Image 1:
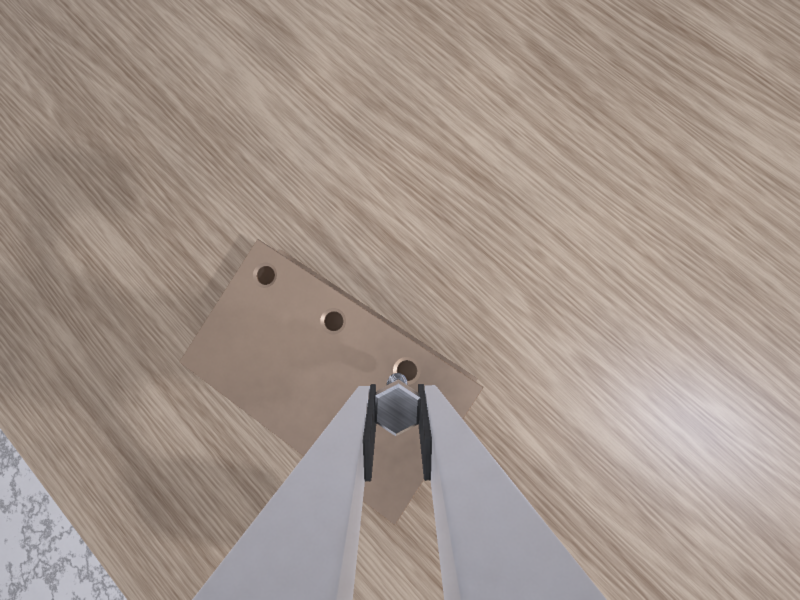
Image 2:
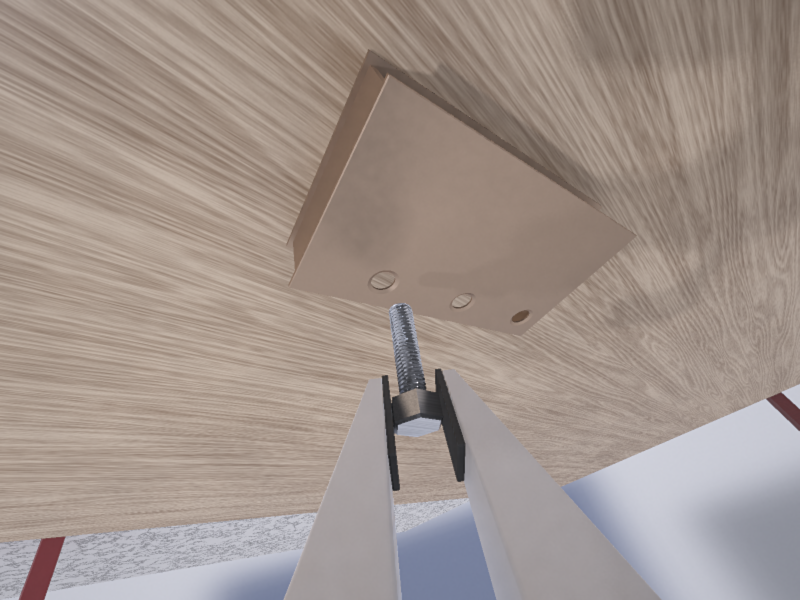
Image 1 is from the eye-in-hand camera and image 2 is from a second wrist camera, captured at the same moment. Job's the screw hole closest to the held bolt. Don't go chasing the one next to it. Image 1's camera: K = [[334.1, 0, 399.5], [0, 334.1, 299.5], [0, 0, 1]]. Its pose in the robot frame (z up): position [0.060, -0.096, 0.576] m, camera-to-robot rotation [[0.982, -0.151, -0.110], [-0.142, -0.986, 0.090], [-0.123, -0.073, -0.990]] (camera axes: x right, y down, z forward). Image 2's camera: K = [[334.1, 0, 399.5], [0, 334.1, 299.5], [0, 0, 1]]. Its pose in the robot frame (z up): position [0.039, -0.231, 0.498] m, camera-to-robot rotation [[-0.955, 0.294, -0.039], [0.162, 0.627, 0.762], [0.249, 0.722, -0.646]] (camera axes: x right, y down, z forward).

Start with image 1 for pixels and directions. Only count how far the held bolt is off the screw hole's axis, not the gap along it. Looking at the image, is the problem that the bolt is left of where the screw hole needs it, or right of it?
It's left of it.
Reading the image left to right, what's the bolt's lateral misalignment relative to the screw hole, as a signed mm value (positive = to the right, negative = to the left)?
-2.7 mm
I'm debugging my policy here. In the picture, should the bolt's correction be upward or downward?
Upward
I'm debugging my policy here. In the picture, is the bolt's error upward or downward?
Downward
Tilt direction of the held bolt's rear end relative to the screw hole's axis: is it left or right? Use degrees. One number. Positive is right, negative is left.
8
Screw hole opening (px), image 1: [406, 370]
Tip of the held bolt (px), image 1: [397, 382]
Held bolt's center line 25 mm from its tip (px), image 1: [397, 394]
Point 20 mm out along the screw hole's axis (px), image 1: [402, 376]
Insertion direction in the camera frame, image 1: [0.12, 0.07, 0.99]
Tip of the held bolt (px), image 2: [400, 310]
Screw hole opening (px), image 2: [383, 282]
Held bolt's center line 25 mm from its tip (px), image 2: [408, 360]
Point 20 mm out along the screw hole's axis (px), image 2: [393, 314]
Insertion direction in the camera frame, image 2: [-0.25, -0.72, 0.65]
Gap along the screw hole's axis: 20.6 mm
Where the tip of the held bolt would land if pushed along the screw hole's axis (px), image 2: [389, 276]
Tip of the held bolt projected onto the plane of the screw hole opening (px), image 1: [401, 376]
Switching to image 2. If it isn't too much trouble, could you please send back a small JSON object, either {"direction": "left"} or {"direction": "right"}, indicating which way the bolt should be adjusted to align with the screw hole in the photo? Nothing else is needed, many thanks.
{"direction": "left"}
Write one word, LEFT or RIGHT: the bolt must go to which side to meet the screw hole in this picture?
LEFT
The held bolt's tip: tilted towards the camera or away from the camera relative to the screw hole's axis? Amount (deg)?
2° away
